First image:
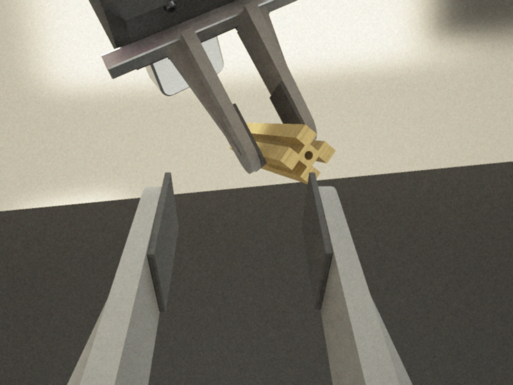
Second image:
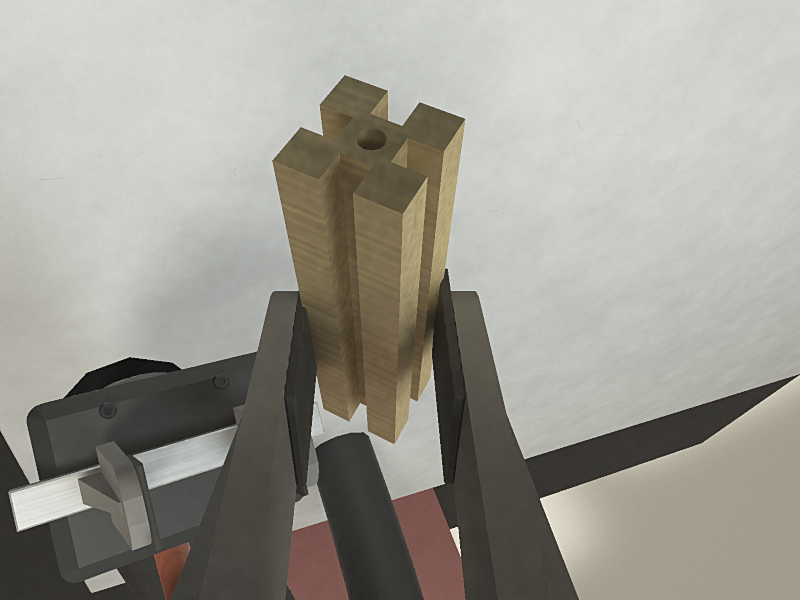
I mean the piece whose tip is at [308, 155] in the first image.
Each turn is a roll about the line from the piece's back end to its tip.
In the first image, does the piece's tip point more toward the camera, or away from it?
toward

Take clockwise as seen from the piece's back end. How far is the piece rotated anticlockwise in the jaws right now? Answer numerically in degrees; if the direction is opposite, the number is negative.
-28

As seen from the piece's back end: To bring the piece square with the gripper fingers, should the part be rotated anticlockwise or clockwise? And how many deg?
28° anticlockwise

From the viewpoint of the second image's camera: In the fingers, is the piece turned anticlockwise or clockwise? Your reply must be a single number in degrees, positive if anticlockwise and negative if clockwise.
-28
